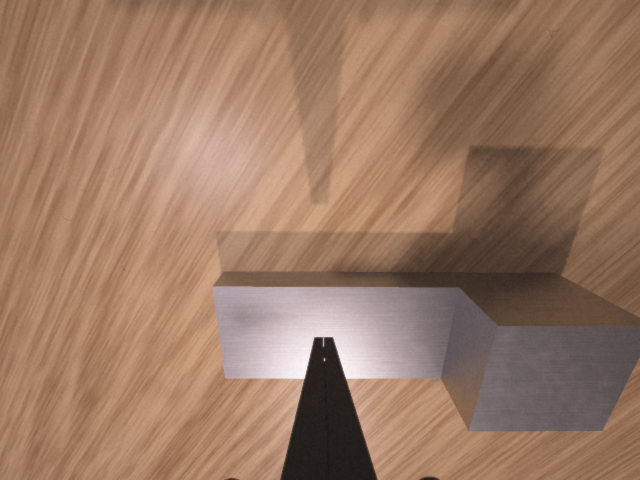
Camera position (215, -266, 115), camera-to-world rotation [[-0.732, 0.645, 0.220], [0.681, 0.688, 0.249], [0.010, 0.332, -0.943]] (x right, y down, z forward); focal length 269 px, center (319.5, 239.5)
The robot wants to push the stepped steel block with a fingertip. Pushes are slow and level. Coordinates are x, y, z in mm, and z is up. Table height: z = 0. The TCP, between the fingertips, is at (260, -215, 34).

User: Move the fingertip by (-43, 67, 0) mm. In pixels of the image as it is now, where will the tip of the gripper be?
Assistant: (516, 379)

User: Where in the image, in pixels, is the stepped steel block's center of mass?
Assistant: (436, 336)

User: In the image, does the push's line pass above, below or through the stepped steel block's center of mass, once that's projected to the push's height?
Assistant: Through it

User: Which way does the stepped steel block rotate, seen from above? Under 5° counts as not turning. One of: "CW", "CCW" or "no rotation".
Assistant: no rotation

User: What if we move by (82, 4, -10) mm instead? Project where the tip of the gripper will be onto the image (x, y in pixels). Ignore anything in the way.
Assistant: (203, 427)
